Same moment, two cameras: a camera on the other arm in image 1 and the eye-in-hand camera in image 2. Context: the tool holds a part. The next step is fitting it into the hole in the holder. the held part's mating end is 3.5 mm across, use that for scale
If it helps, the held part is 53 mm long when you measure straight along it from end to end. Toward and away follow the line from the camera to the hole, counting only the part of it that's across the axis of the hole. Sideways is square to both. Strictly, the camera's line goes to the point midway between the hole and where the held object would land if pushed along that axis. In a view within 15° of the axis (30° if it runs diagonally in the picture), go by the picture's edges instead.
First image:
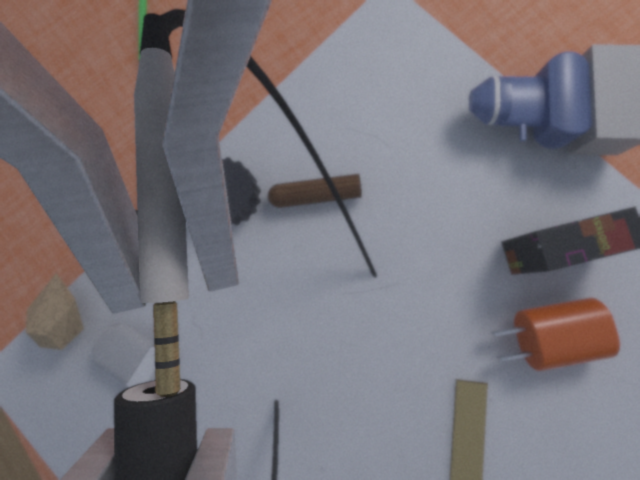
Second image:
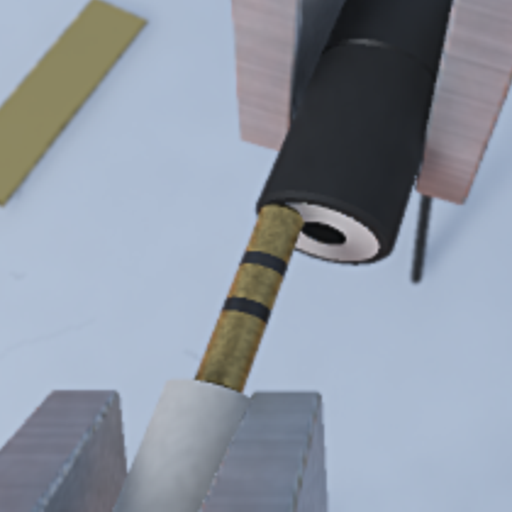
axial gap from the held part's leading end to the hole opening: 0.2 mm
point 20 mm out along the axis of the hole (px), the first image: (153, 263)
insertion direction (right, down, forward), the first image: [0.04, 1.00, -0.04]
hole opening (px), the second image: (323, 233)

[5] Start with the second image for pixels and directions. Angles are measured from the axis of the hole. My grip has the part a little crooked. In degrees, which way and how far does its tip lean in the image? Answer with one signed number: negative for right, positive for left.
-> 1.6°

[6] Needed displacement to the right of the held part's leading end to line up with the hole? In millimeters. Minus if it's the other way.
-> 3.6
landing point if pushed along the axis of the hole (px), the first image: (168, 395)
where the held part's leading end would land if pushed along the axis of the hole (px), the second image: (285, 208)
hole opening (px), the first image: (156, 389)
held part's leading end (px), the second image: (284, 210)
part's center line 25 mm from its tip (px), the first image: (162, 229)
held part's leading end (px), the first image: (168, 394)

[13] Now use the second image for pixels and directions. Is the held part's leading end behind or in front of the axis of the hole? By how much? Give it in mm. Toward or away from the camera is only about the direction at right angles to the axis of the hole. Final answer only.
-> 2.2 mm in front

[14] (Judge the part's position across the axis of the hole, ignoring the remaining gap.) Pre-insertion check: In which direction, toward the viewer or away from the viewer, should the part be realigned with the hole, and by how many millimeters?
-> Away from the viewer, 2.2 mm

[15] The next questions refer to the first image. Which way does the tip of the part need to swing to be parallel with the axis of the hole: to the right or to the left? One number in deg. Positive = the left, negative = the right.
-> 0.6

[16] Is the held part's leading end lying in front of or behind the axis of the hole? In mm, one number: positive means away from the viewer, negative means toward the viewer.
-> -3.8

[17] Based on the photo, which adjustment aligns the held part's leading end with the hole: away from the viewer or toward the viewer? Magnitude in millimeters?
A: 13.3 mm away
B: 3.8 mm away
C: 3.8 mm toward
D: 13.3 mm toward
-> B

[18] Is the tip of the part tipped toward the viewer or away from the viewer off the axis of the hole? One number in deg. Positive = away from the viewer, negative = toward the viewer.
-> -1.9

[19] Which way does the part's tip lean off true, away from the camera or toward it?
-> Toward
